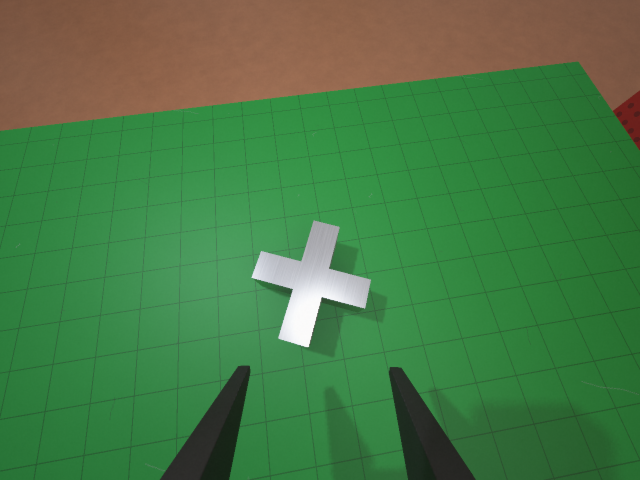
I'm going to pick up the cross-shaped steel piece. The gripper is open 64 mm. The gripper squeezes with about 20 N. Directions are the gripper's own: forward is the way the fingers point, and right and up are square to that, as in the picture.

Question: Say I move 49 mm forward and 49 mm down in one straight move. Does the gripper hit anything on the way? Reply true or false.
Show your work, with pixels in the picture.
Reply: Path of the gripper's tip: [319, 369] to [319, 356]
Height above the table: 81 mm to 11 mm
Nothing is in the way.
Answer: false

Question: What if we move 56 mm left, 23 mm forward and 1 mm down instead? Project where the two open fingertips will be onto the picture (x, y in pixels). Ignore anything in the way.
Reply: [157, 331] and [275, 332]

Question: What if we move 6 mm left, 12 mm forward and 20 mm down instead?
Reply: [247, 374] and [367, 375]
